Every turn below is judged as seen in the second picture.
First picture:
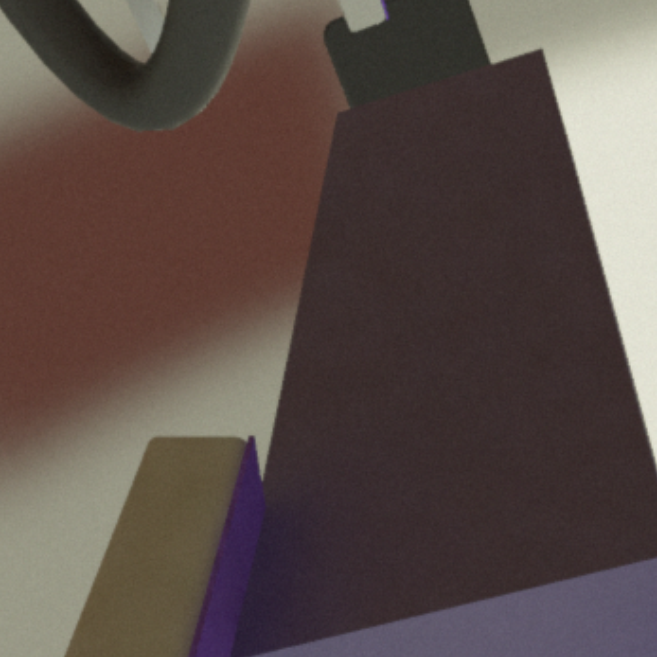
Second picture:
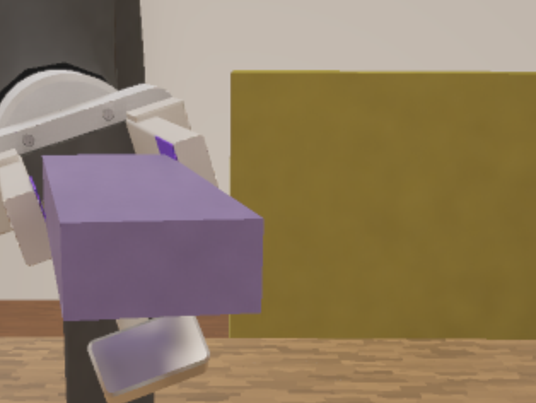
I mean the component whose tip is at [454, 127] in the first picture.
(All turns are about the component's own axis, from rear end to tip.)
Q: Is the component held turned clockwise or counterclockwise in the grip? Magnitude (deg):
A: Clockwise, 18°
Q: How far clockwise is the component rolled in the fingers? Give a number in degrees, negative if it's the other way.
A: +18
